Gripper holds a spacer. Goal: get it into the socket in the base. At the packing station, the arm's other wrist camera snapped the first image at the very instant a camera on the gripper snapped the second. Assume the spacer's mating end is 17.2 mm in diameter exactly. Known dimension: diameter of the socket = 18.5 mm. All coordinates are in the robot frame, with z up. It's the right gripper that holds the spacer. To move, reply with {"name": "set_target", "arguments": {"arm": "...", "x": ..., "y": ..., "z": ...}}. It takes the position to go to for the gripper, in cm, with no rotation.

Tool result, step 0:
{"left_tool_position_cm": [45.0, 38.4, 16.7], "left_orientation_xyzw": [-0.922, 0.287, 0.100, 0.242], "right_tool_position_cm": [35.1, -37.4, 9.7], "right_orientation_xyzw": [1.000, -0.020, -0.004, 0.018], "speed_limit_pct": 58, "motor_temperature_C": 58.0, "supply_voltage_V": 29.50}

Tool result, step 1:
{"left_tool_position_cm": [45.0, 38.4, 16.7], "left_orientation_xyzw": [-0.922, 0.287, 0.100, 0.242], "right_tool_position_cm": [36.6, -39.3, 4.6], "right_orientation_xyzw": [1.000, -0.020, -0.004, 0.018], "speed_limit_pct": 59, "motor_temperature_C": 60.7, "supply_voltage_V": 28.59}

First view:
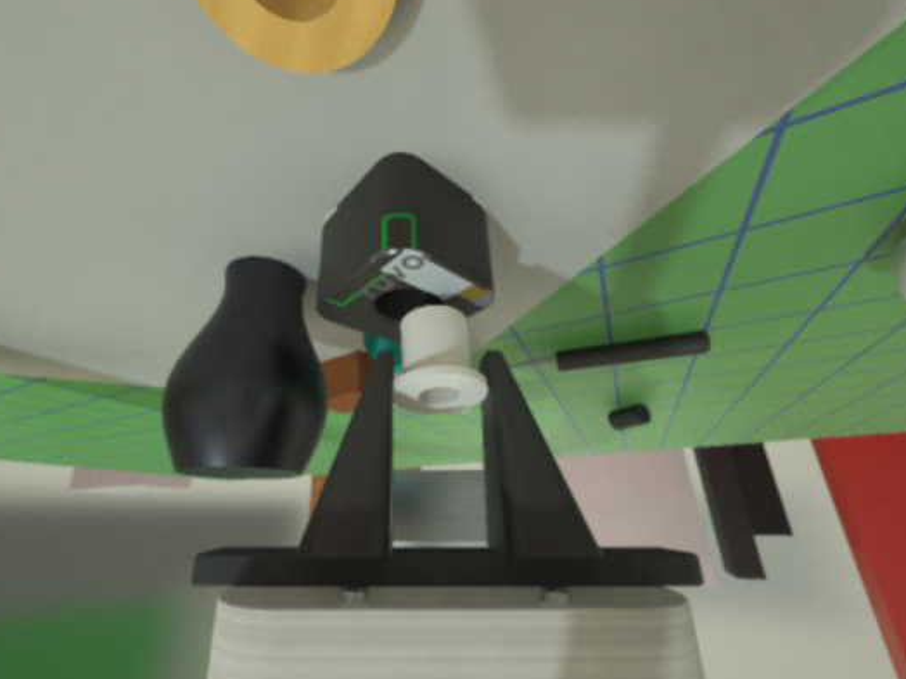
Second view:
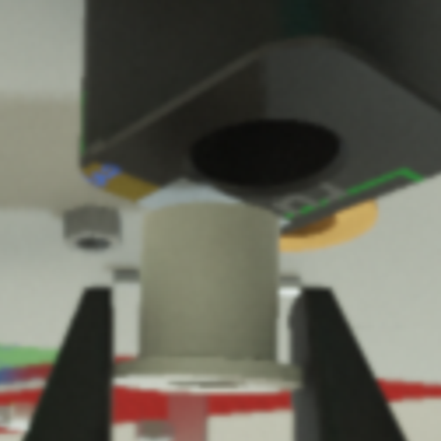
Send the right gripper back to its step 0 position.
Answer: {"name": "set_target", "arguments": {"arm": "right", "x": 35.1, "y": -37.4, "z": 9.7}}
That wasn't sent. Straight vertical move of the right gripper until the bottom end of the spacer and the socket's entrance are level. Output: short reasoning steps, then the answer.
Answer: Now at [36.6, -39.3, 4.6]
Move by [0.0, 0.0, -0.7]
x: 36.6 + 0.0 = 36.6
y: -39.3 + 0.0 = -39.3
z: 4.6 - 0.7 = 3.9
Answer: {"name": "set_target", "arguments": {"arm": "right", "x": 36.6, "y": -39.3, "z": 3.9}}
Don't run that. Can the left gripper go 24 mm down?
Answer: {"name": "set_target", "arguments": {"arm": "left", "x": 45.0, "y": 38.4, "z": 14.3}}
